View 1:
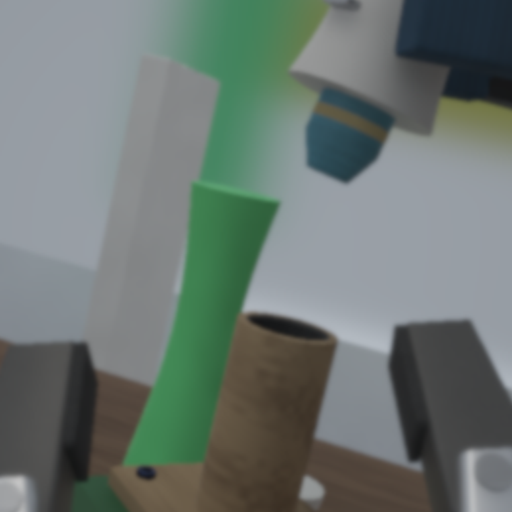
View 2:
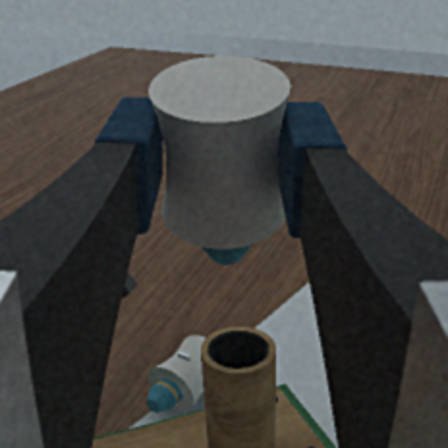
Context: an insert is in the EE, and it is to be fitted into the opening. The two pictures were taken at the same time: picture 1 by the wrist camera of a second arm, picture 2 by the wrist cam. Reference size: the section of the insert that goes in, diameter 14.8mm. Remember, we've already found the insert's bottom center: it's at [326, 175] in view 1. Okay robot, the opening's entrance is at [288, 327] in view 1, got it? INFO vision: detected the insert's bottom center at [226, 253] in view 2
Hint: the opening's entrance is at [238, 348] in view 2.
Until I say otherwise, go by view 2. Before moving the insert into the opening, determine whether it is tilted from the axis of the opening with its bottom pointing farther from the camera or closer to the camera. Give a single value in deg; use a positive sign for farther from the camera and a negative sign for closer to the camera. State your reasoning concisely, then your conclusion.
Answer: If it were straight, the insert would be seen about 59° from end-on
It's seen about 48° from end-on
Its top leans 59 - 48 = 11° closer to the camera, so its bottom points farther from the camera
Final answer: +11
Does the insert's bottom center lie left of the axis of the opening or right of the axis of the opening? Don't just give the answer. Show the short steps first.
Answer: Bottom at [226, 253], opening at [238, 348]
Gap along the axis ≈ 30.4 mm
Pushed straight in, it lands at [230, 349]
Its miss has a component of 8.0 px left
Scale that way ≈ 3.77 px/mm
Offset = 8.0 / 3.77 = 2.1 mm
Final answer: Left
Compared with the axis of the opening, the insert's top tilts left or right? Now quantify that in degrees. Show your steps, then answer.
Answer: Bottom at [226, 253]
30 mm back along its center line: [222, 151]
If it were straight, that would be at [223, 139]
The difference has a component of 1.4 px left
At about 4.51 px/mm, that's 1.4 / 4.51 = 0.3 mm
Its top leans asin(0.3 / 30) = 1° that way, so its bottom points right
Final answer: 1° left
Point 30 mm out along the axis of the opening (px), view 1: [323, 176]
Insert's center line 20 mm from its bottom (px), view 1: [371, 76]
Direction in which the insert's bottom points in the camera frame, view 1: [-0.41, 0.91, 0.08]
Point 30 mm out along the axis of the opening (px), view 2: [235, 254]
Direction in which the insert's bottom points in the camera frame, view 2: [0.01, 0.88, 0.47]
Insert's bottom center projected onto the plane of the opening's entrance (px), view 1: [289, 329]
